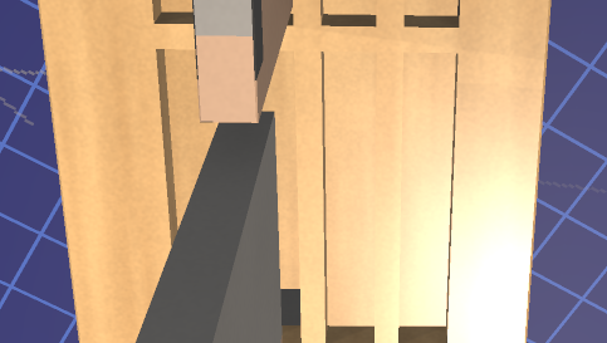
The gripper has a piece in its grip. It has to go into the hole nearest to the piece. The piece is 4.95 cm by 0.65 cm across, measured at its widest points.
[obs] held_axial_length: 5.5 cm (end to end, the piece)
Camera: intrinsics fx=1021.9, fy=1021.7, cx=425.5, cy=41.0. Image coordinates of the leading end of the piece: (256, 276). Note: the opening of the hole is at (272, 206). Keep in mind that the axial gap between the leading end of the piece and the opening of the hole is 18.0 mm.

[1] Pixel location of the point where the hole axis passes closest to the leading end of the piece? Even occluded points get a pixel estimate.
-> (256, 275)
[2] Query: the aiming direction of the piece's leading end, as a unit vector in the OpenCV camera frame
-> [-0.02, -0.36, 0.93]
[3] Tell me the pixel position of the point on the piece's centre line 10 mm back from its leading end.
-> (245, 322)
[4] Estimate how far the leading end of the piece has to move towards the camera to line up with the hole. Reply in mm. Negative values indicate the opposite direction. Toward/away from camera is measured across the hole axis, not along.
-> 0.2
